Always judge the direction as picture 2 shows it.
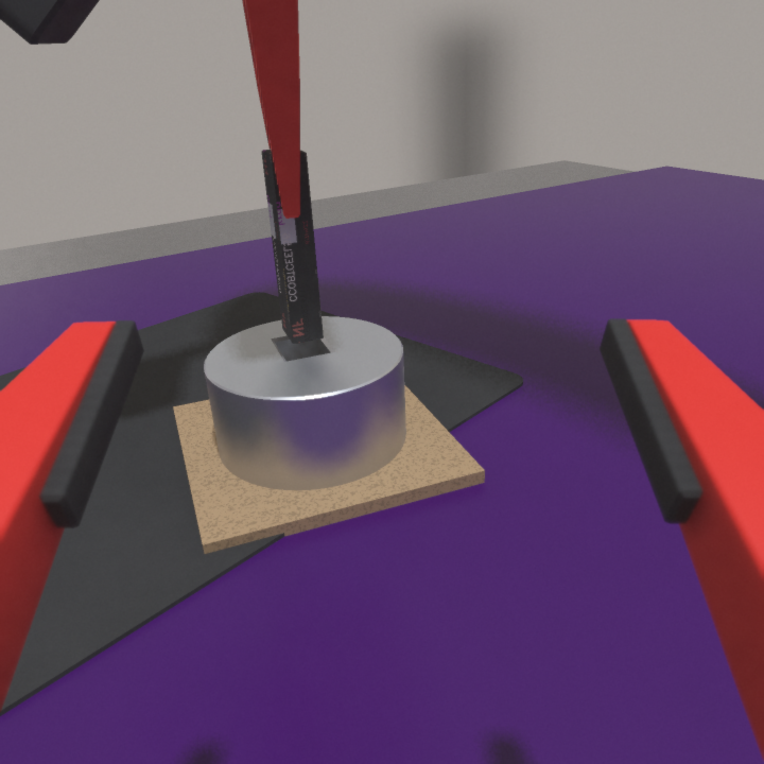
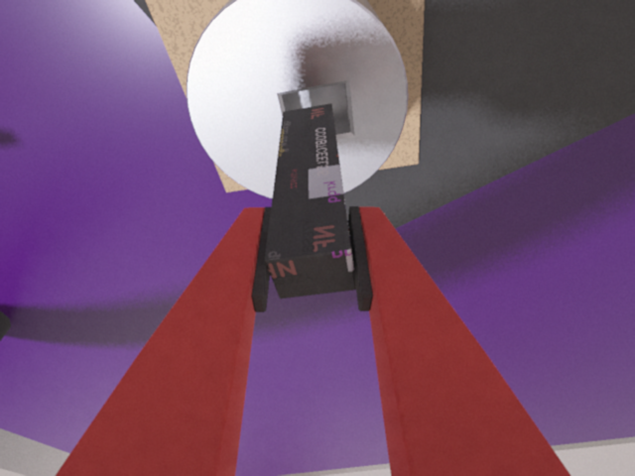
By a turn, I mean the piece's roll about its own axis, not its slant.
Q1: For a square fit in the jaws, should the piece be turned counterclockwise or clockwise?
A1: clockwise

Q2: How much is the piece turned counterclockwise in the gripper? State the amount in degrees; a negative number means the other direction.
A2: 9.8
